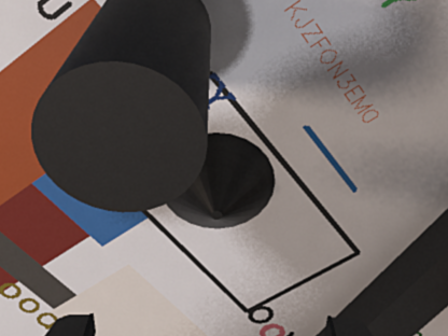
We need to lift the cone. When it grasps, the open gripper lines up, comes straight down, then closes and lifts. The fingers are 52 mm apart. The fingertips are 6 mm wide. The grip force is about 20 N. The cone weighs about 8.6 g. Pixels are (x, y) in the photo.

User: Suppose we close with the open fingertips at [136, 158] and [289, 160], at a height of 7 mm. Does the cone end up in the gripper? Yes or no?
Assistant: No
